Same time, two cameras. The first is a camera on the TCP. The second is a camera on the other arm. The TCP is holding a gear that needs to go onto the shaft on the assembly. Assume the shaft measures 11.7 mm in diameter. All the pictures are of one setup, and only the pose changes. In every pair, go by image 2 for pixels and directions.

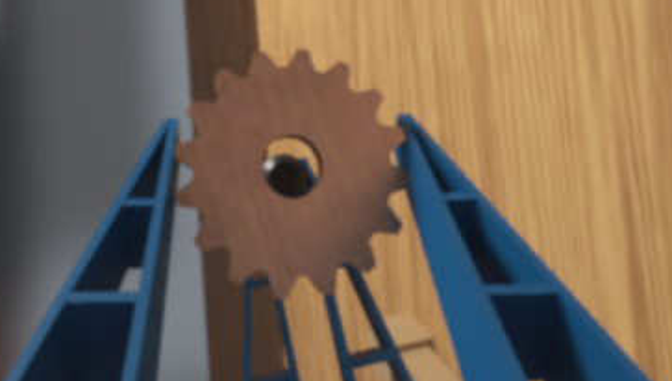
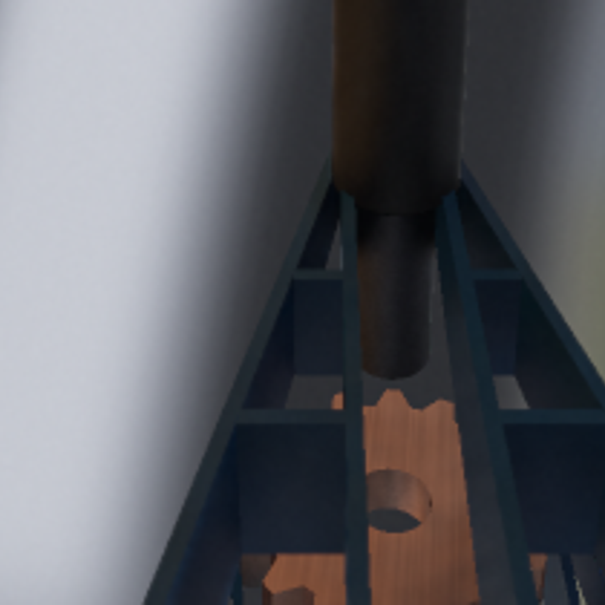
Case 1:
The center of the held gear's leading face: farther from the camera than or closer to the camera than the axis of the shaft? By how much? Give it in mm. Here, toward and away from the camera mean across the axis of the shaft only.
closer, 1.6 mm
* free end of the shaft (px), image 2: [390, 360]

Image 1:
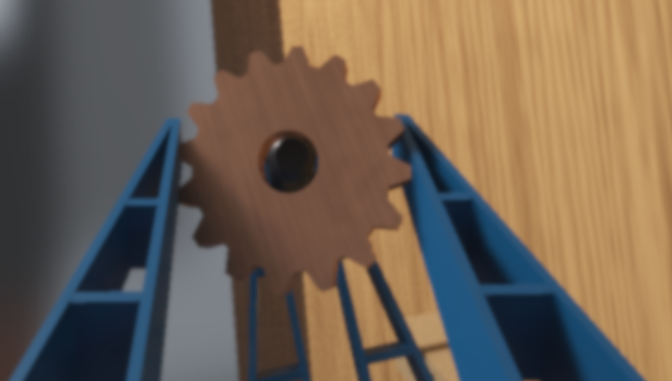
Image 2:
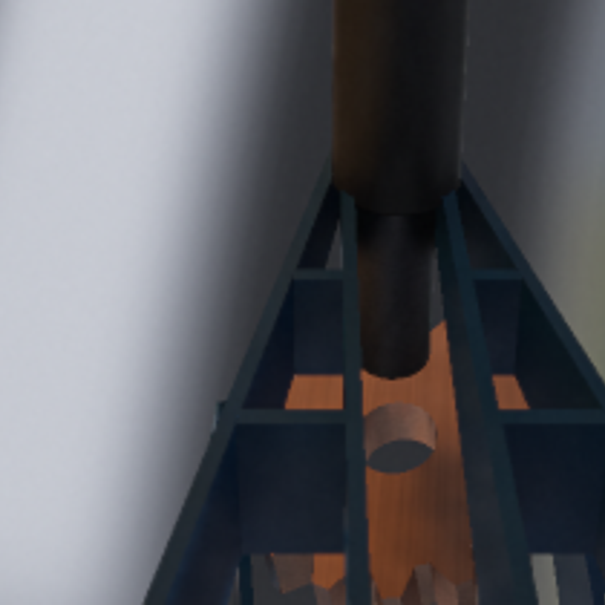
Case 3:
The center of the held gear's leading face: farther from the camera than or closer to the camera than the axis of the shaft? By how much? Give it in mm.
closer, 4.1 mm
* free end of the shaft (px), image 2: [390, 360]

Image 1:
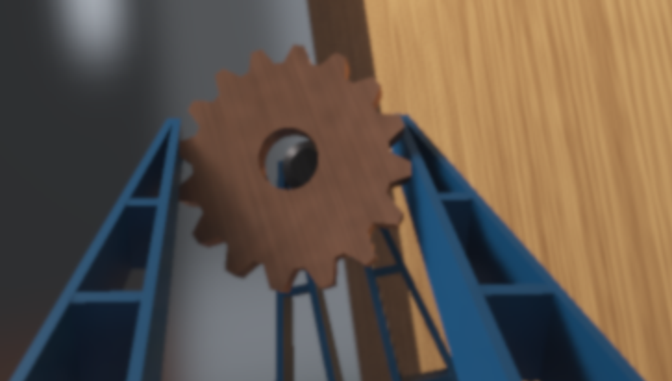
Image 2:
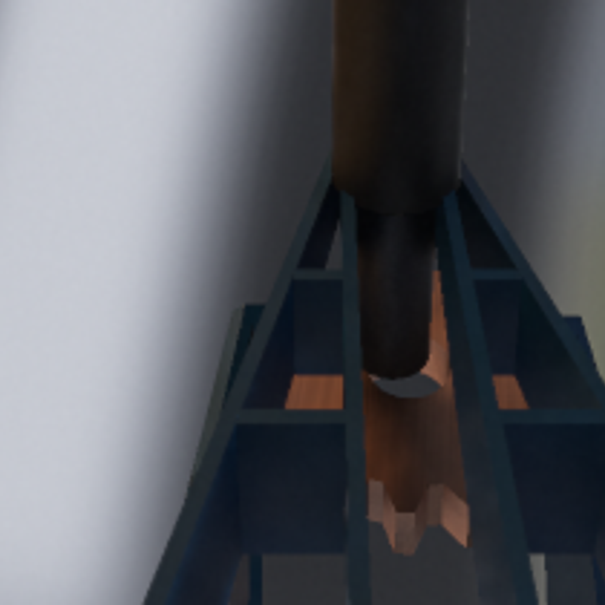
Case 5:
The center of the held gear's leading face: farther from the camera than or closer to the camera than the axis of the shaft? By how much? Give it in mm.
farther, 0.8 mm
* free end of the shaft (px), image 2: [390, 360]
